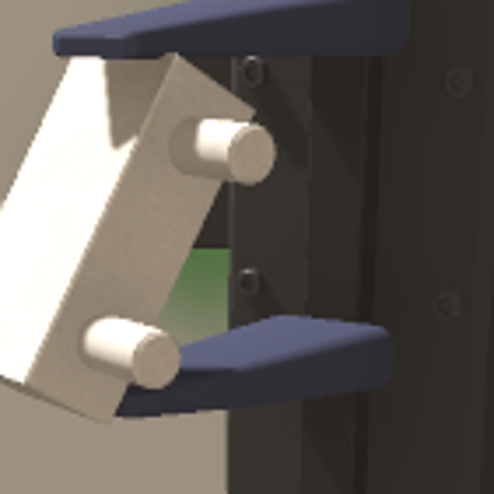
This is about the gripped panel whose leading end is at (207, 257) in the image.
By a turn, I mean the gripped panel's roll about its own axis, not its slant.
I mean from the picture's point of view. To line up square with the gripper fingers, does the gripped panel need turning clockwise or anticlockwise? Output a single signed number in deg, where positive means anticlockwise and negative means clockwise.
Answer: 30

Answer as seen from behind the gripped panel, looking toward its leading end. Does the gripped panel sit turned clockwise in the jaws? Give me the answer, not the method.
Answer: no

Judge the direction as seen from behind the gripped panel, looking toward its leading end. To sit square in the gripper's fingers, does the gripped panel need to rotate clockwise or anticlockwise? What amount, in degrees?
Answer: clockwise, 30 deg
